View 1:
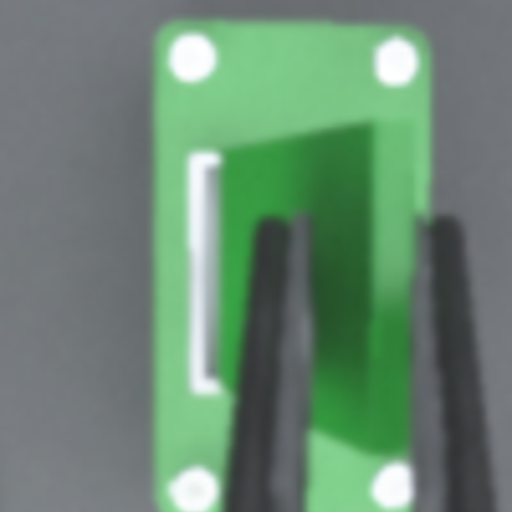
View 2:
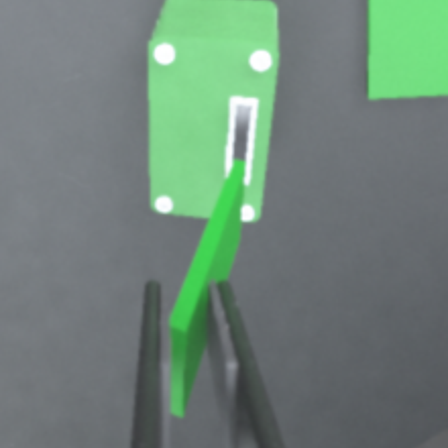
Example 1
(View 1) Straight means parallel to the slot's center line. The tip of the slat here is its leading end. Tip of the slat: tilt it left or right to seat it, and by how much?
Right by 11°
